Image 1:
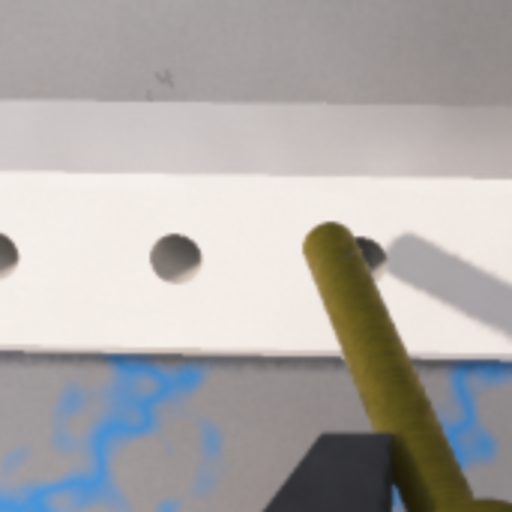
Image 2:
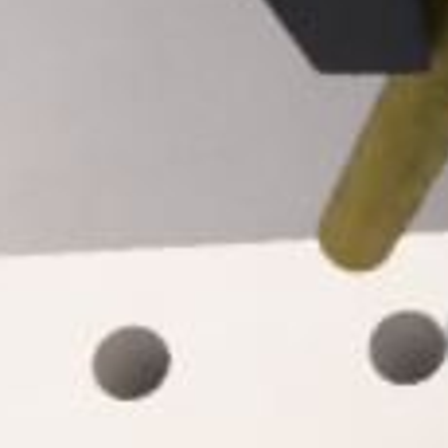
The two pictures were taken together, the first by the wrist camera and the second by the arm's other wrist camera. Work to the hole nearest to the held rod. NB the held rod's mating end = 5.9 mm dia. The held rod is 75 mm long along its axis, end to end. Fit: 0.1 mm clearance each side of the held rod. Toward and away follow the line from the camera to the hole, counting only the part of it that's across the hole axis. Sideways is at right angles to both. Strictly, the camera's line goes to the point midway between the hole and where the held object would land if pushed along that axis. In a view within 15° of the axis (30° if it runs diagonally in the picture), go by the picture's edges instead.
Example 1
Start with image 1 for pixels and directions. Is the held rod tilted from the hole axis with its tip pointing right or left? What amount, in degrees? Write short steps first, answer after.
Tip at x=328, y=244
50 mm back along its center line: x=429, y=480
If it were straight, that would be at x=250, y=429
The difference has a component of 186.3 px right
At about 11.64 px/mm, that's 186.3 / 11.64 = 16.0 mm
Its back end leans asin(16.0 / 50) = 19° that way, so its tip points left
So: left, 19°

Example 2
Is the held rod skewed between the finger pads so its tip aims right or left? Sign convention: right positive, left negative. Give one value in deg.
-14

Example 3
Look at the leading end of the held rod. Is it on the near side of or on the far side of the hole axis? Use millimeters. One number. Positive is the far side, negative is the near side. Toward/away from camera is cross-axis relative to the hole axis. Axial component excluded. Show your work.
Image 1: tip at x=328, y=244, hole at x=360, y=262
Image 2: tip at x=355, y=236, hole at x=407, y=347
Let g be the gap along the axis, d the offset away from image 1's camera, and s the offset to the right in image 1
s ≈ -4.1 mm
In image 1 it looks -0.6 mm out along the axis: 0.34 g + 0.94 d + 0.02 s = -0.6
In image 2 it looks 9.0 mm out along the axis: 0.36 g - 0.68 d - 0.64 s = 9.0
Solving: g = 9.9 mm, d = -4.1 mm
So: -4.1
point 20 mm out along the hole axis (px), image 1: x=338, y=323
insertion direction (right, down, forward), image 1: [0.05, -0.25, 0.97]
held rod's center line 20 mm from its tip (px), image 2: x=398, y=156
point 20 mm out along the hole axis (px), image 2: x=365, y=252
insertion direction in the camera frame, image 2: [0.03, 0.30, 0.95]
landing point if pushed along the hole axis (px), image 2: x=376, y=283
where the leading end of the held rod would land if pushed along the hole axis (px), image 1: x=339, y=217

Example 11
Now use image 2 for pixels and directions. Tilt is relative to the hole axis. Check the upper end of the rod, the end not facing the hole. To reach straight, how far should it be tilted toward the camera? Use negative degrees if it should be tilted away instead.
-13°

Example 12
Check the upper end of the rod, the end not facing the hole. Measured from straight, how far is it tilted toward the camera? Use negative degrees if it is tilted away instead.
13°
